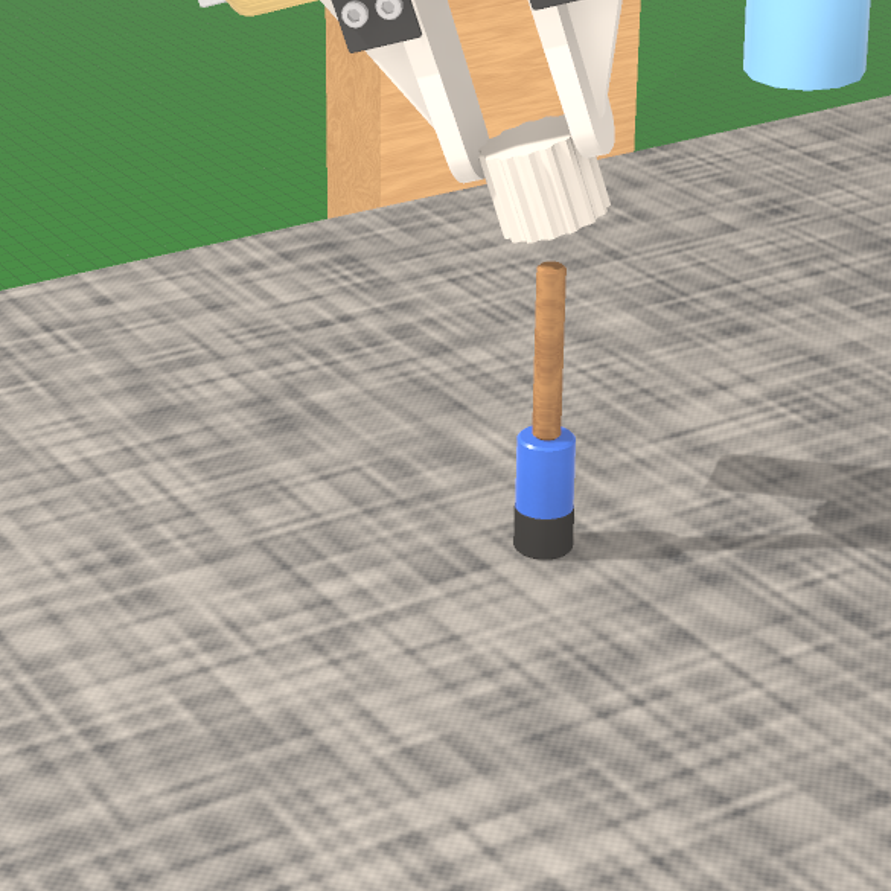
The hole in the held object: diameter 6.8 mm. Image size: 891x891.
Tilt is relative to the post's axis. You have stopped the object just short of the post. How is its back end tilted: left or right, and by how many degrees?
Left, 18°
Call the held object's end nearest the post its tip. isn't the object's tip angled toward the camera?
yes
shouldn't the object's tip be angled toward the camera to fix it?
no
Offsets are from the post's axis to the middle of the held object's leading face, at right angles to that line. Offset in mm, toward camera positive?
-6.9 mm
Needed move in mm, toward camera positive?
6.9 mm
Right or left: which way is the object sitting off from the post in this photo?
right
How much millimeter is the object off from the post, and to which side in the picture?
0.8 mm to the right
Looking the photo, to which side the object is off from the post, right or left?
Right
